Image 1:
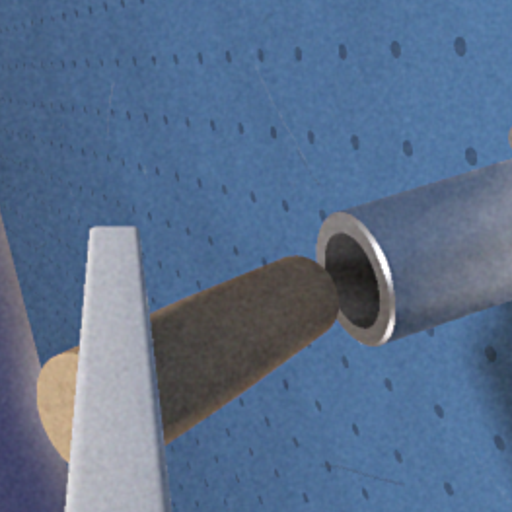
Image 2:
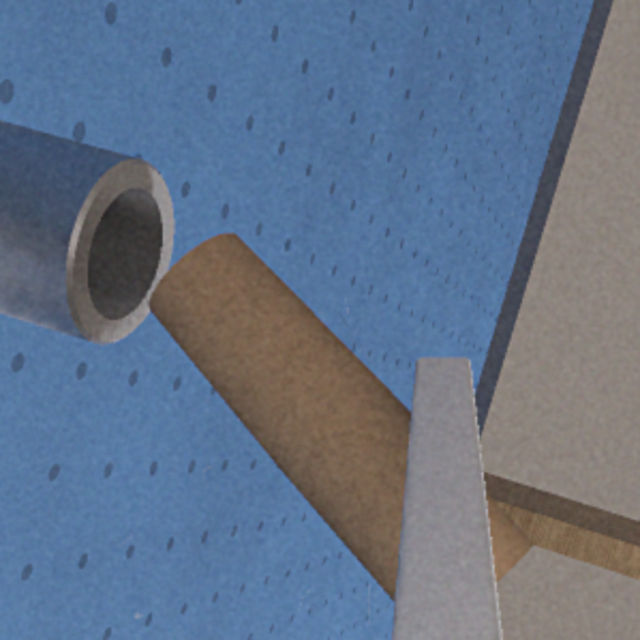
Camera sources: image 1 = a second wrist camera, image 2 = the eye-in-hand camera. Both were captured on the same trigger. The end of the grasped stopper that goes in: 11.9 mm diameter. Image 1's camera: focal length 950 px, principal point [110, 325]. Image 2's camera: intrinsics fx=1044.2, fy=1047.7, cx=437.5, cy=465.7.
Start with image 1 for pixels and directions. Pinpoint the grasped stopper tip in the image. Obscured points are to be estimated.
[300, 297]
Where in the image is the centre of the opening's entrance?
[351, 280]
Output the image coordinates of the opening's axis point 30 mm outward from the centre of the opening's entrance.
[120, 355]
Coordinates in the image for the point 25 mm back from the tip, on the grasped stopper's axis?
[170, 369]
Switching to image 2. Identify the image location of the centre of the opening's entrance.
[127, 254]
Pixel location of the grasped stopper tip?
[195, 274]
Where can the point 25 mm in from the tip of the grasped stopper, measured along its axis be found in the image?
[382, 482]
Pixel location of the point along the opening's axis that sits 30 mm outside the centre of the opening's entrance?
[436, 346]
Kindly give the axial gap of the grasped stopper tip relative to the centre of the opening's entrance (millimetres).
6.9 mm
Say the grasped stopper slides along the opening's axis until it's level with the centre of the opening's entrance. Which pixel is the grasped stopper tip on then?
[127, 254]
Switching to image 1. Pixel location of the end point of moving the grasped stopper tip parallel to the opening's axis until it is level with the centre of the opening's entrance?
[350, 280]
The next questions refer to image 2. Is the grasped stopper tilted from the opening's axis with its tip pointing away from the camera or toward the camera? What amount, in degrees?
Toward, 3°
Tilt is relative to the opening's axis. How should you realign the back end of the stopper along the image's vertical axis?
Tilt it up
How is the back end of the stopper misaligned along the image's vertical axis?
Tilted down
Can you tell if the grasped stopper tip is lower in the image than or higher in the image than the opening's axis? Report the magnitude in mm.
Higher, 0.1 mm
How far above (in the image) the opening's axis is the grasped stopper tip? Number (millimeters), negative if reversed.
0.1
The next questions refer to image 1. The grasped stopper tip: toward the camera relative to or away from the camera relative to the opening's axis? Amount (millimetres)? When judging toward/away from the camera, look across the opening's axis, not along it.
Away, 0.1 mm
